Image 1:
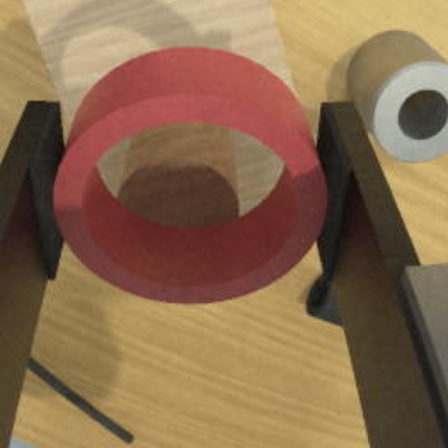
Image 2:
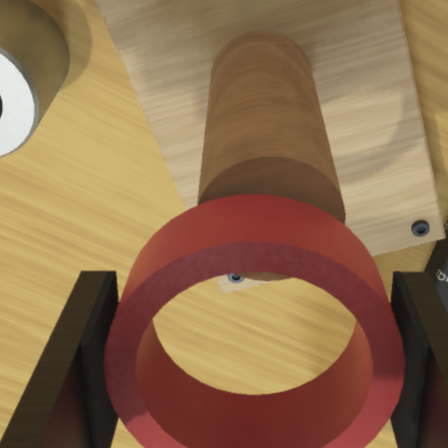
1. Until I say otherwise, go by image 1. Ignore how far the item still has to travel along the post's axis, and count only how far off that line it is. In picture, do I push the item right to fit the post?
No

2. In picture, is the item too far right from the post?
Yes

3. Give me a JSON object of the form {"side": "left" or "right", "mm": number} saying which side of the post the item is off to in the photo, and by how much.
{"side": "right", "mm": 1.6}

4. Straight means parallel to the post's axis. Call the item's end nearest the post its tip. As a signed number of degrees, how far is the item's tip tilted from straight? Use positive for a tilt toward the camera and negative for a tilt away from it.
+8.1°

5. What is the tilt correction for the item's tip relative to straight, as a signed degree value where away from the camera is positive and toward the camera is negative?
+8.1°

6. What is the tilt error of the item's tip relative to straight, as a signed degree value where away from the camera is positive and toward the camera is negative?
-8.1°

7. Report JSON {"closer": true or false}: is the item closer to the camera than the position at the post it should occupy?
{"closer": true}

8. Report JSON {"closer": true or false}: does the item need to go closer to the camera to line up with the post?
{"closer": false}
